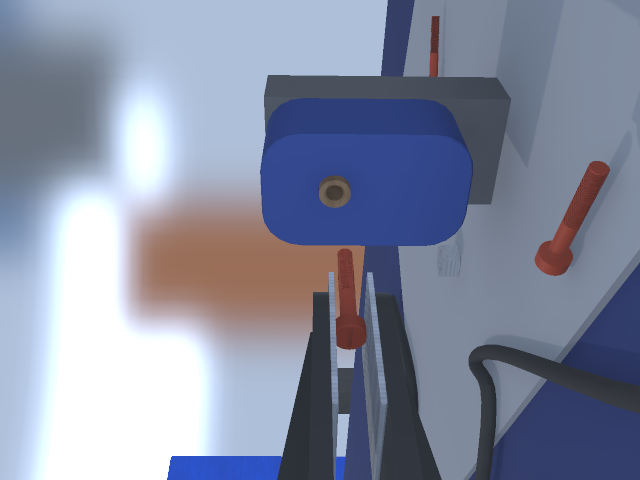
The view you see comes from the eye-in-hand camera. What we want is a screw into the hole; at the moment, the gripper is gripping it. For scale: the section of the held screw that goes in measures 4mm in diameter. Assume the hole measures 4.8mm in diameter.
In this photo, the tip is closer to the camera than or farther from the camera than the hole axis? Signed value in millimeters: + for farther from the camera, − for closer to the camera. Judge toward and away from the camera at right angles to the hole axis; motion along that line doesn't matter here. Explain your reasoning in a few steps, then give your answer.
Tip at (344, 254), hole at (334, 194)
Gap along the axis ≈ 18.7 mm
Pushed straight in, it lands at (342, 215)
Its miss has a component of 21.5 px farther from the camera
Scale that way ≈ 3.06 px/mm
Offset = 21.5 / 3.06 = 7.0 mm
So: 7.0
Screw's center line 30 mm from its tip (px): (349, 334)
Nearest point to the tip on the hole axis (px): (336, 231)
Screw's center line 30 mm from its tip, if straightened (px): (349, 334)
